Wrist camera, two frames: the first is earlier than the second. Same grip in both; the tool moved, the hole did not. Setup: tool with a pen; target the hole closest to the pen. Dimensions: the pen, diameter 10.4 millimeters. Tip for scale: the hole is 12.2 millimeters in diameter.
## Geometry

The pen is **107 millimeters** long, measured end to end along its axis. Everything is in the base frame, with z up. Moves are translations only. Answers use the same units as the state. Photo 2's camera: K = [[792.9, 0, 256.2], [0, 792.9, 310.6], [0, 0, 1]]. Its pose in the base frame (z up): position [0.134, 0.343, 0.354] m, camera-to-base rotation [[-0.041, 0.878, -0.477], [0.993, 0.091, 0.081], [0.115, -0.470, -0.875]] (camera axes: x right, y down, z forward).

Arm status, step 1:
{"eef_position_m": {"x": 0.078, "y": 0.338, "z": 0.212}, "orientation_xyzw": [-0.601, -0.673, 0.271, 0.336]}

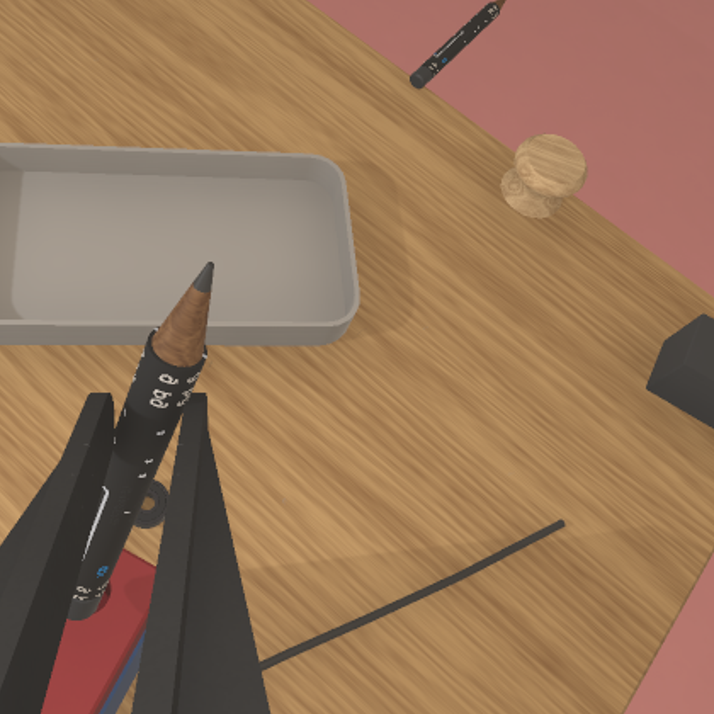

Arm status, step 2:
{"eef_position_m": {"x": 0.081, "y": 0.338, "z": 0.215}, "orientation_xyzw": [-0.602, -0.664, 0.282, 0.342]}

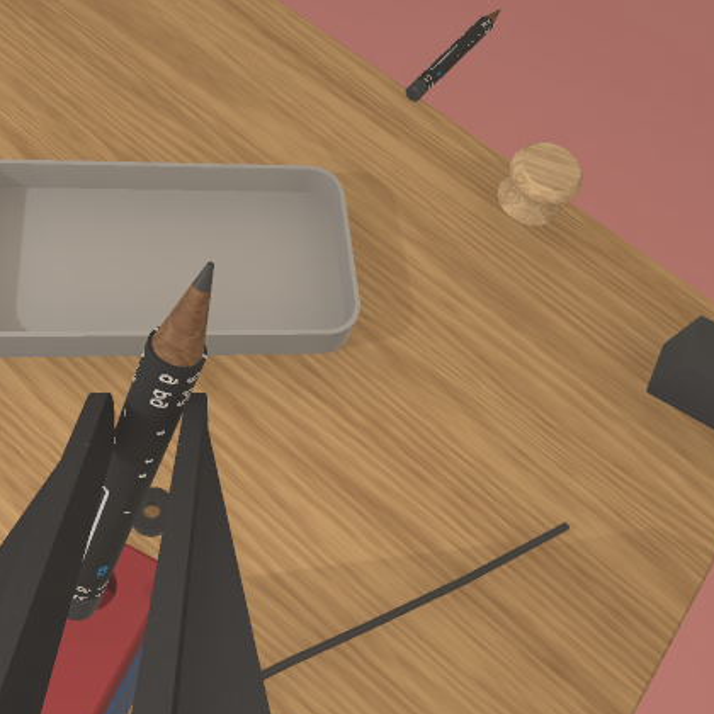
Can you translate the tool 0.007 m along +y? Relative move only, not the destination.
{"x": 0.000, "y": 0.007, "z": 0.000}

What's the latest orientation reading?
[-0.602, -0.664, 0.282, 0.342]

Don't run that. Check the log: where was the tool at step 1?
{"x": 0.078, "y": 0.338, "z": 0.212}
